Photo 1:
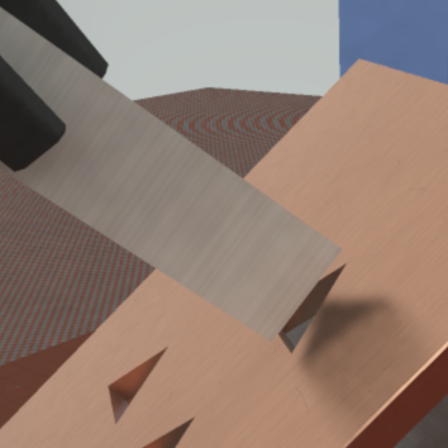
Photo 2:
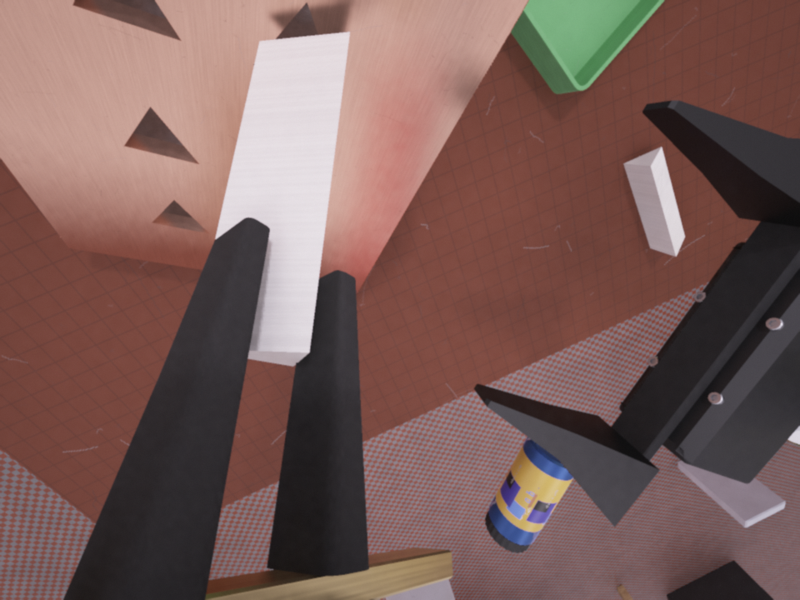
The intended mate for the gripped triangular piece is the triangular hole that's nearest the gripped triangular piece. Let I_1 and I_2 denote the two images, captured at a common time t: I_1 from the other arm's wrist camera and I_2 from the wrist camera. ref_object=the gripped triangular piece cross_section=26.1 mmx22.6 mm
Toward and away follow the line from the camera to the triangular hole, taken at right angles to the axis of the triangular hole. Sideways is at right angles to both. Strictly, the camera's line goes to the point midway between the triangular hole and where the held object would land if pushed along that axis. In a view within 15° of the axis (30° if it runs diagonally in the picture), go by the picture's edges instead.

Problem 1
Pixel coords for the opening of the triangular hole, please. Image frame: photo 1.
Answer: (300, 309)

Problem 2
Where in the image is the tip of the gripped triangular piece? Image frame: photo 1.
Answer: (298, 284)

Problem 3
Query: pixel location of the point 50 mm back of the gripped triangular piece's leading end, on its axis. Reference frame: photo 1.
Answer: (116, 161)

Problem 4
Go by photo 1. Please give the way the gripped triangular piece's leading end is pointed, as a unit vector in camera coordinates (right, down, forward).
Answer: [0.78, 0.51, 0.36]

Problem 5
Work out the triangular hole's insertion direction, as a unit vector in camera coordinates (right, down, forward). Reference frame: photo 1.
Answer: [0.68, 0.63, 0.37]

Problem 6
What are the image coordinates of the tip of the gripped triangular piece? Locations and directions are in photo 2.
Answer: (313, 61)

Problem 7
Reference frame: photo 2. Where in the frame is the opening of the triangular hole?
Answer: (300, 56)

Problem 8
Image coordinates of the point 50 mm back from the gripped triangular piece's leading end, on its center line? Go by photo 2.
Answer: (289, 210)

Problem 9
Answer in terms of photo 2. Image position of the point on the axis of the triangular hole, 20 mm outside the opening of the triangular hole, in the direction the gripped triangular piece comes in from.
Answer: (291, 99)

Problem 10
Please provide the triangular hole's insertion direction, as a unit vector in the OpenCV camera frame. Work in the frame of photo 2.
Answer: [0.00, -0.90, 0.44]

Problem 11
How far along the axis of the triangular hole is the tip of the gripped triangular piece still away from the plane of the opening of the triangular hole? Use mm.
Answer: 7 mm

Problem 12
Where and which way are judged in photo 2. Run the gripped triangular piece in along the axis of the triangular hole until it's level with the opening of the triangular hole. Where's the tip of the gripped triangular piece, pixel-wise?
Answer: (315, 48)

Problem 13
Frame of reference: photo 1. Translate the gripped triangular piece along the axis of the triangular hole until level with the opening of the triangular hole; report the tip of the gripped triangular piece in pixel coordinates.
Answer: (317, 303)

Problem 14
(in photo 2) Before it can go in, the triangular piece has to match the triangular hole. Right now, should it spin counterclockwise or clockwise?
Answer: counterclockwise

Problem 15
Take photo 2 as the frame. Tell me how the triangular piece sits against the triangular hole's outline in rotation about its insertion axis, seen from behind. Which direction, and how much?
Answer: Clockwise, 32 degrees

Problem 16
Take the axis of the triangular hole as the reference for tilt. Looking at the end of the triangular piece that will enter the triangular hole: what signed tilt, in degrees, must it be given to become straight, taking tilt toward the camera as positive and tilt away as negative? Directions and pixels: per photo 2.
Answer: -9°

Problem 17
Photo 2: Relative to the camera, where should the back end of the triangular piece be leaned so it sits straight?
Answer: Toward the camera

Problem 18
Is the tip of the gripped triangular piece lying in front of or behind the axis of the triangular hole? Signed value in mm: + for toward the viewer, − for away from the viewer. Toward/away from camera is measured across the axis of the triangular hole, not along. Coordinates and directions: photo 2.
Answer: 4

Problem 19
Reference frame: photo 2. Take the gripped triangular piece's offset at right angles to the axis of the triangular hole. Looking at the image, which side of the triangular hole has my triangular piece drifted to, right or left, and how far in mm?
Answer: Right, 4 mm
